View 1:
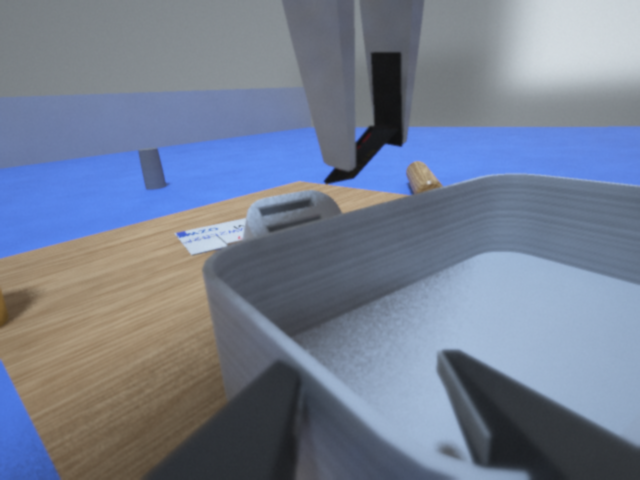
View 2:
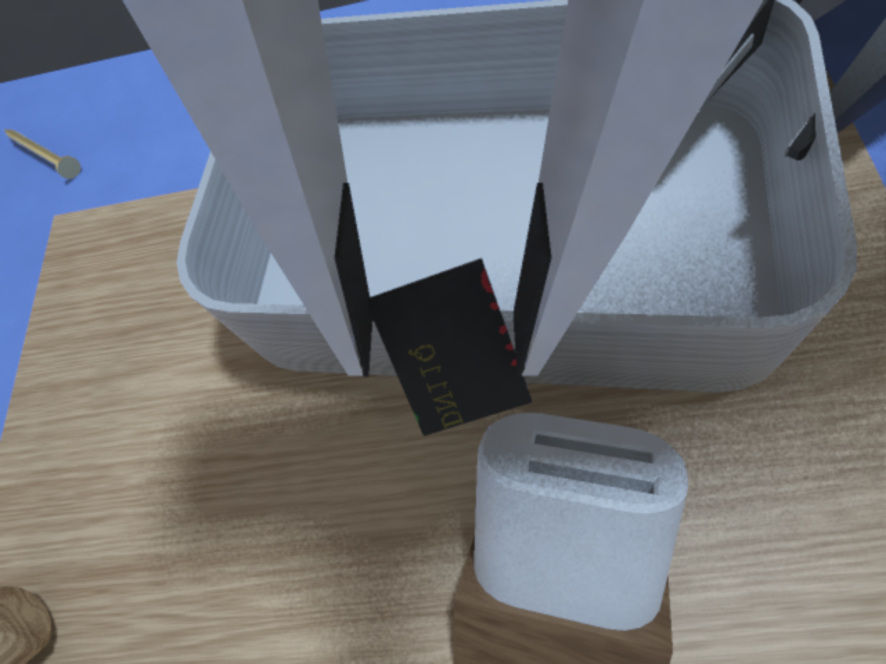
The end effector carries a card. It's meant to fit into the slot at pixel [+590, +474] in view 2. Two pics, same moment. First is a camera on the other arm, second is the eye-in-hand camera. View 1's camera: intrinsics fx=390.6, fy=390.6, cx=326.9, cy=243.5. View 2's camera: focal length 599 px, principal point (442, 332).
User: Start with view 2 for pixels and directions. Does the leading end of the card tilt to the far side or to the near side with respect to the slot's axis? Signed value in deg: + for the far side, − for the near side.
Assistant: -2

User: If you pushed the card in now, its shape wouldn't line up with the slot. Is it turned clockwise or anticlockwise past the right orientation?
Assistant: It's turned anticlockwise past it.

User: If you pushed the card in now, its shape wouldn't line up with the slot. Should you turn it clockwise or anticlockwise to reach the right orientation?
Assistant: Turn it clockwise.
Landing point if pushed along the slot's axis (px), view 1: (332, 195)
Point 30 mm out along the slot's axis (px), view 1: (303, 158)
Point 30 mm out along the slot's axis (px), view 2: (607, 348)
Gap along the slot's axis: 10.7 mm
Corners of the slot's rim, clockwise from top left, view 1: (259, 208), (311, 198), (314, 204), (262, 215)
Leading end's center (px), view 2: (477, 417)
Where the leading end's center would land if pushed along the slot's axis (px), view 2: (476, 458)

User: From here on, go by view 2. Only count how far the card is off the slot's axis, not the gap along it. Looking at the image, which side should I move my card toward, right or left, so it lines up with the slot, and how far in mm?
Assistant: Right, 24.3 mm
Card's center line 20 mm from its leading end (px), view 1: (366, 148)
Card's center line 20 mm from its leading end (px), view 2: (444, 334)

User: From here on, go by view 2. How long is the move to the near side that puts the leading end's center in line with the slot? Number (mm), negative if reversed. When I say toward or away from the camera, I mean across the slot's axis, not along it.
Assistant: 0.9

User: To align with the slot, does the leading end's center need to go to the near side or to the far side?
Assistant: Near side
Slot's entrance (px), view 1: (287, 206)
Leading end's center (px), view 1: (339, 180)
